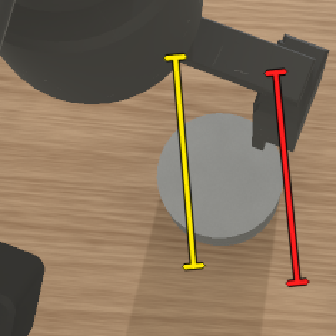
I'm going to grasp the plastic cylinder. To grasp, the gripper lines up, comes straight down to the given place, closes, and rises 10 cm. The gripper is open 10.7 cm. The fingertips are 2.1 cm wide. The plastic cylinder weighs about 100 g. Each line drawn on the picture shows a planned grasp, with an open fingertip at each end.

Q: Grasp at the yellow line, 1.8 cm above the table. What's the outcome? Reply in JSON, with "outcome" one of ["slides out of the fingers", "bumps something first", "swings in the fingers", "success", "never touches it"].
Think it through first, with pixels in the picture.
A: Open fingertips: (175, 57) and (193, 266)
Way in: clear.
The fingers overlap it by 2.2 cm from their tips.
Width at the pads: 5.7 cm
Once gripped, the pads press on it about 20° from head-on.
Weight: about 100 g
Center of mass: (221, 181), 1.7 cm horizontally from the middle of where it's gripped
The pads can hold that.
Answer: {"outcome": "success"}
